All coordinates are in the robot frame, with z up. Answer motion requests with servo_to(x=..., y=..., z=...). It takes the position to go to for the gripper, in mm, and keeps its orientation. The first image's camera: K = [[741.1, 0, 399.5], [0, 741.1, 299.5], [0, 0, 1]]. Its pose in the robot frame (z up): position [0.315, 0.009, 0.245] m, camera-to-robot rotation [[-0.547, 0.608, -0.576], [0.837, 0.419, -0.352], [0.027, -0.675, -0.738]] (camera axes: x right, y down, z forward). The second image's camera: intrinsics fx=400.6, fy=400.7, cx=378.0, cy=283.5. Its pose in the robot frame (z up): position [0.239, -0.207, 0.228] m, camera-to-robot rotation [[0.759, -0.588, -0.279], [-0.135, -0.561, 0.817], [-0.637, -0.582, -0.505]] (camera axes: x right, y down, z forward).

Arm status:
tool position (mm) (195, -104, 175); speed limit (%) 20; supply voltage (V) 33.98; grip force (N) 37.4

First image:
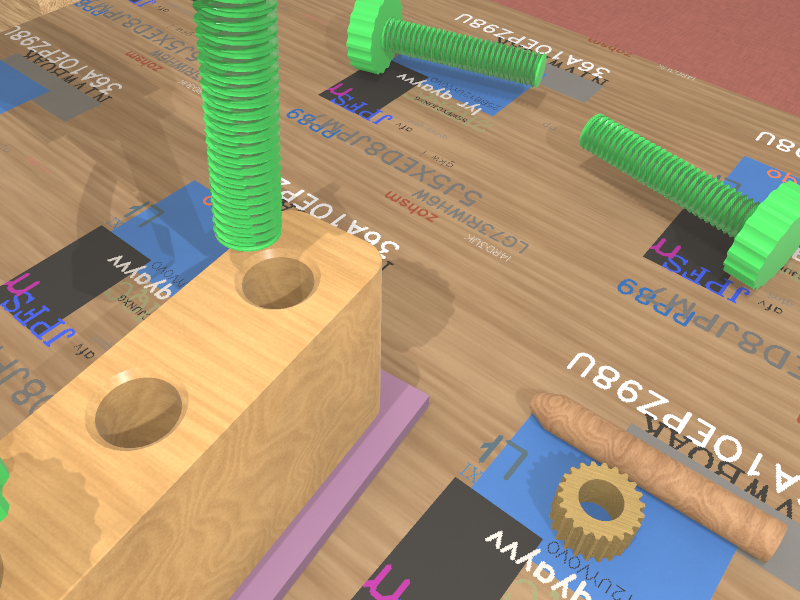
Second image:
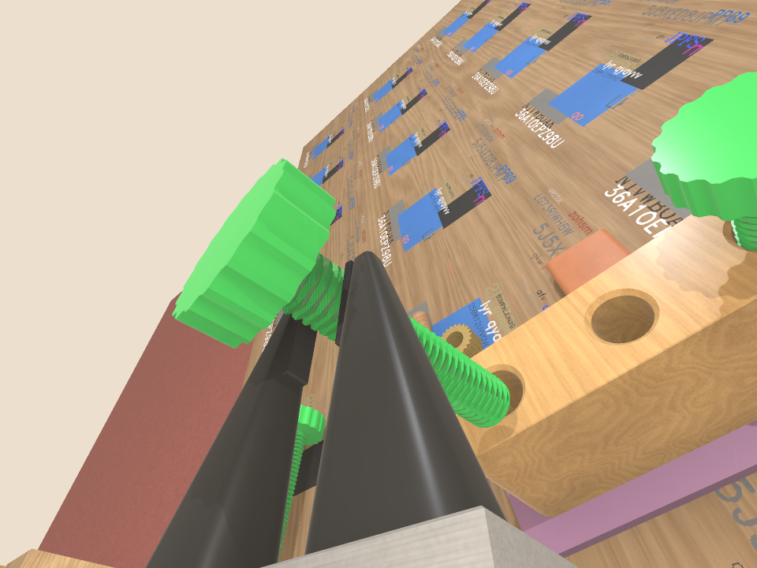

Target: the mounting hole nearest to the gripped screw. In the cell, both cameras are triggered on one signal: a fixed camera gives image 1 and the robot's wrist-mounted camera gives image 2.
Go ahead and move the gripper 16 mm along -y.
servo_to(x=195, y=-120, z=175)
